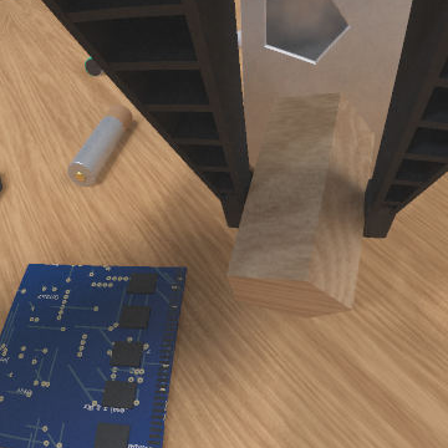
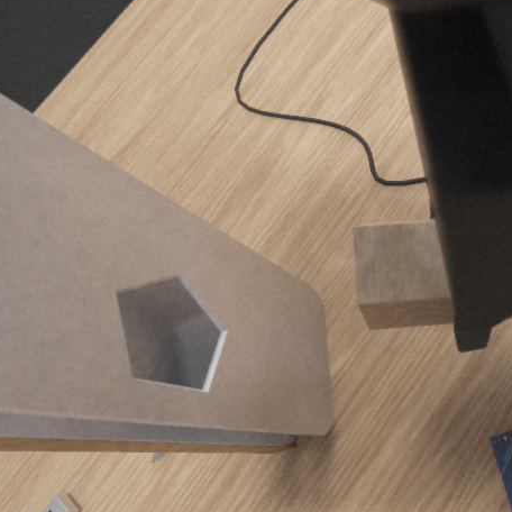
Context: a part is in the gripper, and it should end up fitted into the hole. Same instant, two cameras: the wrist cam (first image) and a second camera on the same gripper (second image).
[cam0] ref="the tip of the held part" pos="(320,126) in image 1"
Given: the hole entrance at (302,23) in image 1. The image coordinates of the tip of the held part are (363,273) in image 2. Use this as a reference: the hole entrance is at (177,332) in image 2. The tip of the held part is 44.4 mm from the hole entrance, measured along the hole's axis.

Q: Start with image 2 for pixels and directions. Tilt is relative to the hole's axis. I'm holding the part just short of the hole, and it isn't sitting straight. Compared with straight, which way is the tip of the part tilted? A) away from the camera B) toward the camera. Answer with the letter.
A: B
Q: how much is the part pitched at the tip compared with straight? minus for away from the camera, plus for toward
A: +12°
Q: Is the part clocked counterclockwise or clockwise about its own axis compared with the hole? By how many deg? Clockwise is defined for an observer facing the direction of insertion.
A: 0°
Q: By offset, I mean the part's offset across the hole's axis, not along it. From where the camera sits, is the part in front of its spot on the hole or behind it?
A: behind
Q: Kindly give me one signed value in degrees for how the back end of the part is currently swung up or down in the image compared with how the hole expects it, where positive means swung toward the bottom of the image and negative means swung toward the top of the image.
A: +15°
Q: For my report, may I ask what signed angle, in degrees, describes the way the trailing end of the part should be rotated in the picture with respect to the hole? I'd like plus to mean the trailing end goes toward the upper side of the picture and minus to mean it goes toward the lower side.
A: +15°
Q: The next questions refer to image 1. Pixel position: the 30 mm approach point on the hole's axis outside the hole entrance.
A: (297,56)
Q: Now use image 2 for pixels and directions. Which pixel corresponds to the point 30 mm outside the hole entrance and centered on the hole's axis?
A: (282,297)
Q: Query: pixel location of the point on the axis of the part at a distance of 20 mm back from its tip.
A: (438,268)
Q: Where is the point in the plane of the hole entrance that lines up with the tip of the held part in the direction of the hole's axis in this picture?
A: (225,320)
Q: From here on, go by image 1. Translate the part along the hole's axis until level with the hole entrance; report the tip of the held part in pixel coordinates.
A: (323,62)
